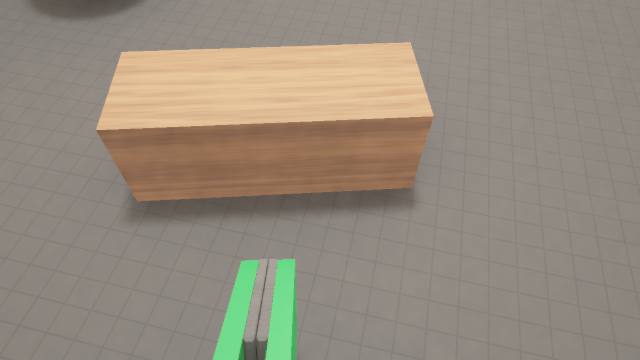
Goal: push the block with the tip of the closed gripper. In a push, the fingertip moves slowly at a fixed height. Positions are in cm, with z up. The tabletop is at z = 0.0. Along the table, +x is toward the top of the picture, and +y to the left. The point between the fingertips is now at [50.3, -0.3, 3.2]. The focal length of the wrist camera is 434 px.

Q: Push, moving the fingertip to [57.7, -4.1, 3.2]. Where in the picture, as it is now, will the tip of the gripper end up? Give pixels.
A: [391, 93]

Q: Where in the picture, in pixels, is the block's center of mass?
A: [272, 122]

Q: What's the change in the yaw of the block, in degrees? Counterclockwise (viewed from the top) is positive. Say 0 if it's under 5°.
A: 22

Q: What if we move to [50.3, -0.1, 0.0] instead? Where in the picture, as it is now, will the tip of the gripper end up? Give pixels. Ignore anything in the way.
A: [270, 330]

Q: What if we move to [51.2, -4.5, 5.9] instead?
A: [453, 200]

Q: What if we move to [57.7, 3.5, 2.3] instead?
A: [185, 110]

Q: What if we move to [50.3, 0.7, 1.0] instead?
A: [243, 320]

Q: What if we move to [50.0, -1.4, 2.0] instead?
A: [314, 317]
